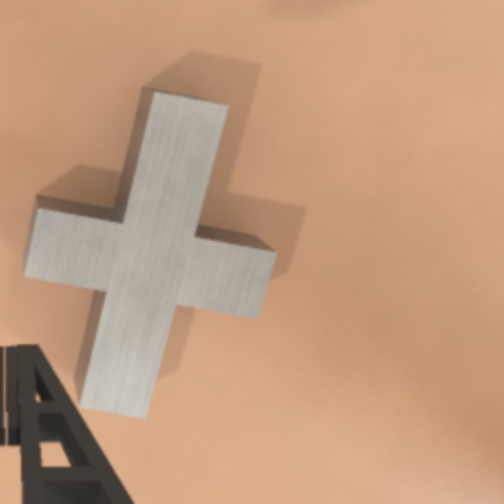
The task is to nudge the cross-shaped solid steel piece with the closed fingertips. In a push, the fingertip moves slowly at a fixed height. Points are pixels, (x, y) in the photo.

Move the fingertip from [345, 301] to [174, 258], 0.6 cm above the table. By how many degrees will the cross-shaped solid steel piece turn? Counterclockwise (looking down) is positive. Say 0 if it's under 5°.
0
